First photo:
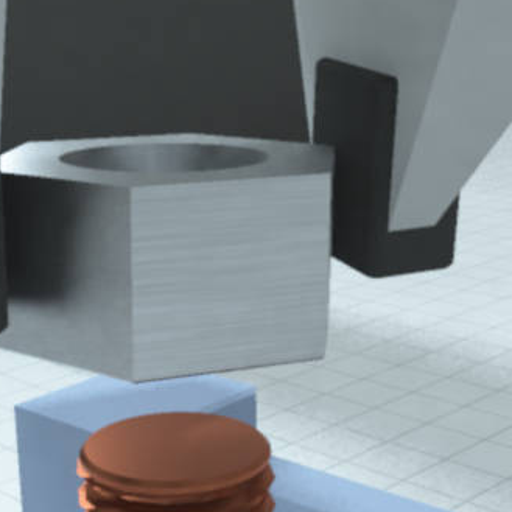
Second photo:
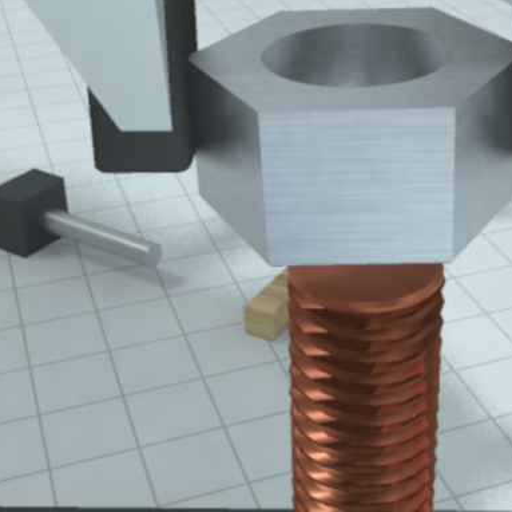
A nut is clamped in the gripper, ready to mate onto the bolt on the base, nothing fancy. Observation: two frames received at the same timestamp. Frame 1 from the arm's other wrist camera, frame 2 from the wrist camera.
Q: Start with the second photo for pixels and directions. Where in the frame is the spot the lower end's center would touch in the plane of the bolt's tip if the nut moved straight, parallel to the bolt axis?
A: [358, 277]
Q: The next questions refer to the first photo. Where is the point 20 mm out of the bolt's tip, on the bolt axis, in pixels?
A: [168, 248]
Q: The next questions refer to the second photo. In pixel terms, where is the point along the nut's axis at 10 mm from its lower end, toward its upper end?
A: [357, 113]
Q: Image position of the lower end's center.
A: [359, 194]
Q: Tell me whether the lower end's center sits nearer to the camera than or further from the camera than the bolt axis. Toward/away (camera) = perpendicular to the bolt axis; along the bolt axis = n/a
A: nearer
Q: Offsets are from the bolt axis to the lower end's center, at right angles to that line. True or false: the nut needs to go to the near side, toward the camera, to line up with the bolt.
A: False
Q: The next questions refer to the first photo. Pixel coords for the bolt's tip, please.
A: [174, 443]
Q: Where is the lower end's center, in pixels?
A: [165, 326]
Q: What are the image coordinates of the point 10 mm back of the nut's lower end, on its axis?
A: [165, 228]
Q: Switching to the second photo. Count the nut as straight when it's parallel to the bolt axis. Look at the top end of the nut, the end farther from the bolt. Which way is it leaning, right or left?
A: Left
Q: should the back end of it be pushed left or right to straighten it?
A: right
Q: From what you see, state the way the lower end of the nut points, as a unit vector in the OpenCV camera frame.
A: [0.03, 0.89, 0.45]
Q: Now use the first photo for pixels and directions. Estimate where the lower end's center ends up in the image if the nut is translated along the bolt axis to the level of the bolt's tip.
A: [169, 430]
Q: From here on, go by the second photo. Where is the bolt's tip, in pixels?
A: [365, 261]
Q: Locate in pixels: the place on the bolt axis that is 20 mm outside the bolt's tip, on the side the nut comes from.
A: [367, 110]
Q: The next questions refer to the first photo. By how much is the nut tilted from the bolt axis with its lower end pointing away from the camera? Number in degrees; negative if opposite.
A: -1
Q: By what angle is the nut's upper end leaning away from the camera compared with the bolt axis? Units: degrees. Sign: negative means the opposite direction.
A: 1
